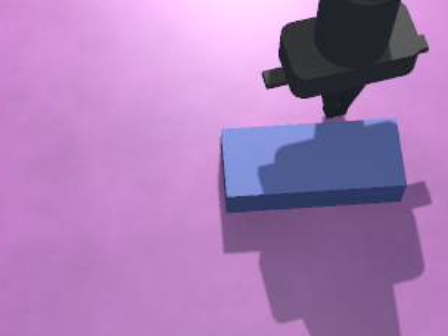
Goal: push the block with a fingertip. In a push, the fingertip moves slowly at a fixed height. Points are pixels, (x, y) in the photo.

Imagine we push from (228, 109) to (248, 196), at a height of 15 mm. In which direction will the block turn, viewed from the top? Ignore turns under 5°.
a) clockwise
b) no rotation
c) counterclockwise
c
